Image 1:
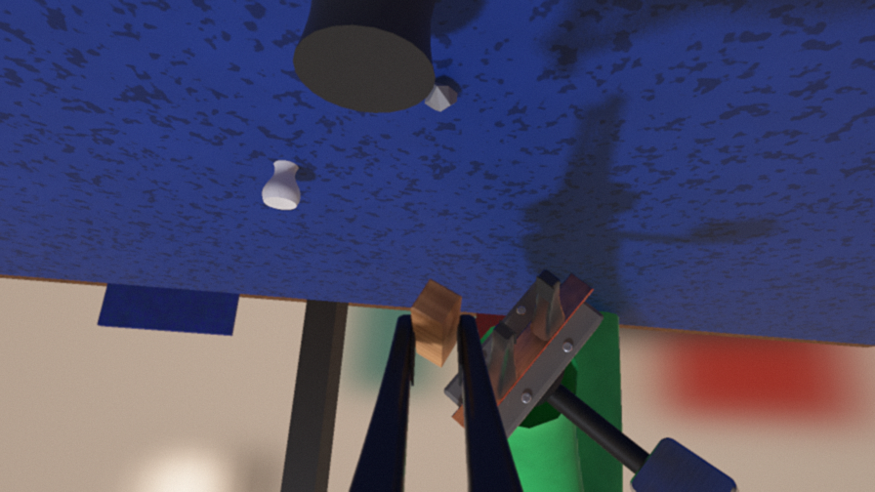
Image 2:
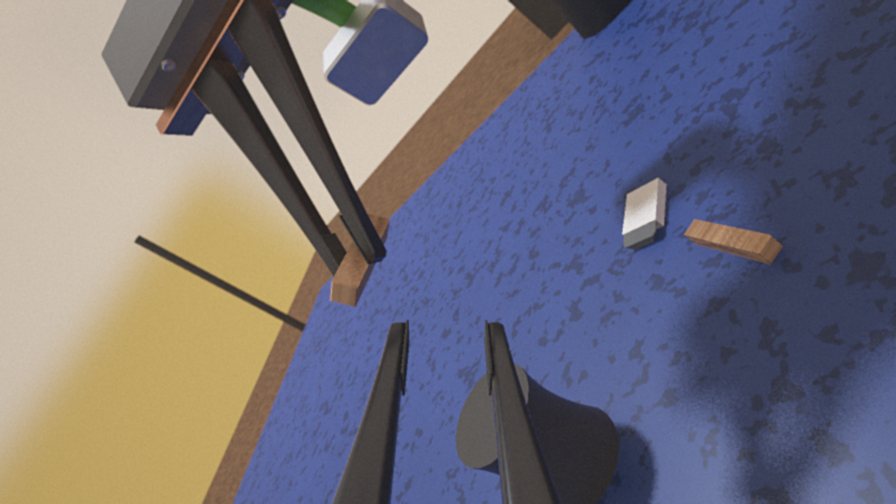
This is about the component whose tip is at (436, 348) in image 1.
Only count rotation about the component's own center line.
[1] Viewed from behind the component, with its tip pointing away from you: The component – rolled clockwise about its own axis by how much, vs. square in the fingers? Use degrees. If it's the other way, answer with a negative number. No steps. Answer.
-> 31

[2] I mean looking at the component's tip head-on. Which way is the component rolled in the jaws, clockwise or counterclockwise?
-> Counterclockwise

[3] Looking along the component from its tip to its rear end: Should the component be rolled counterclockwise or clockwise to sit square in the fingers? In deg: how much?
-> 31° clockwise
